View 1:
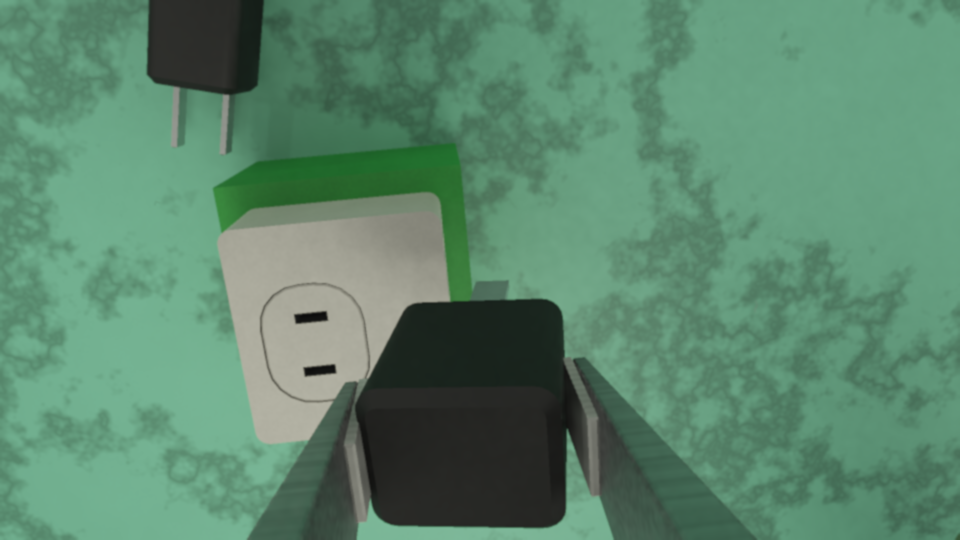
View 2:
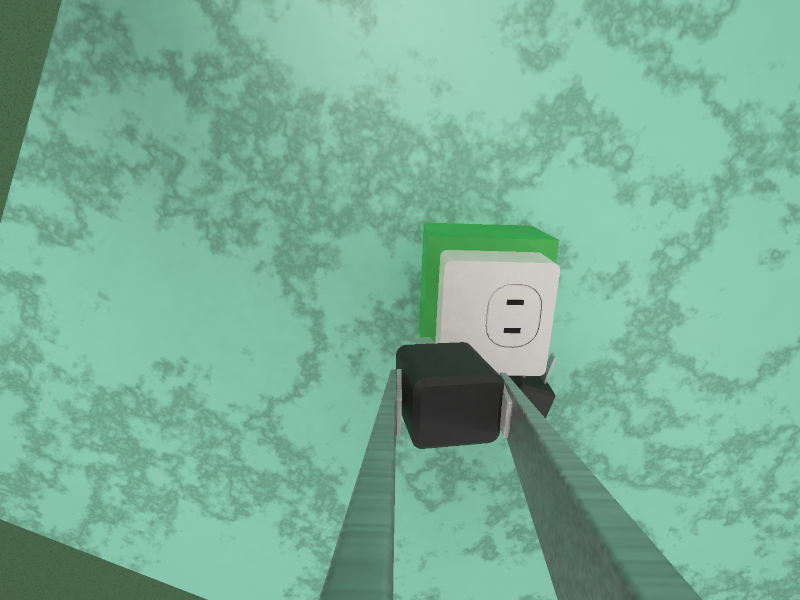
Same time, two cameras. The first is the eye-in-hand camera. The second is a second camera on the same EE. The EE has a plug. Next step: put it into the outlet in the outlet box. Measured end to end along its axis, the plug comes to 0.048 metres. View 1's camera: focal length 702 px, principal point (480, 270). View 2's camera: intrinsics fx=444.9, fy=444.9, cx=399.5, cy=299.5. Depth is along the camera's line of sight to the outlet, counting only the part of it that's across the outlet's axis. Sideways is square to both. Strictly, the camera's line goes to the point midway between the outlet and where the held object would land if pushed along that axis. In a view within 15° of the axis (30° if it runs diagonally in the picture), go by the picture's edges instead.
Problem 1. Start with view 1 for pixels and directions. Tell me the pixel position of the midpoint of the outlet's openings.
(315, 344)
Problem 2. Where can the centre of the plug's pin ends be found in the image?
(495, 313)
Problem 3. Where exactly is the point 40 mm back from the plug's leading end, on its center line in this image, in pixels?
(467, 434)
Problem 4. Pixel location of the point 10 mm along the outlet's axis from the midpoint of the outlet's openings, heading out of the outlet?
(307, 363)
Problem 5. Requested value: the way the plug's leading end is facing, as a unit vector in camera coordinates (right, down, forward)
[0.12, -0.37, 0.92]
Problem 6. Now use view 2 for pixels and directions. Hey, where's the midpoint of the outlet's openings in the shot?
(513, 316)
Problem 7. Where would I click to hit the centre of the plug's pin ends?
(421, 354)
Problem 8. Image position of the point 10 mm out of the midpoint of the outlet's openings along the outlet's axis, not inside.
(519, 325)
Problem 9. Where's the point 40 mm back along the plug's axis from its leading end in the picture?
(451, 402)
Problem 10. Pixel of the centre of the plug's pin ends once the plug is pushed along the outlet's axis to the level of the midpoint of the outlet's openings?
(419, 335)
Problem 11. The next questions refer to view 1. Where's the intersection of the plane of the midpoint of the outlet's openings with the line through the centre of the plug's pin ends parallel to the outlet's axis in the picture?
(488, 284)
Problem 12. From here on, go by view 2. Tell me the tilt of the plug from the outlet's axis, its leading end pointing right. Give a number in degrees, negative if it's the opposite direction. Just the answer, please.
-11
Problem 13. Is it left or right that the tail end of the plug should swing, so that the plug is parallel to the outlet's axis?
Left
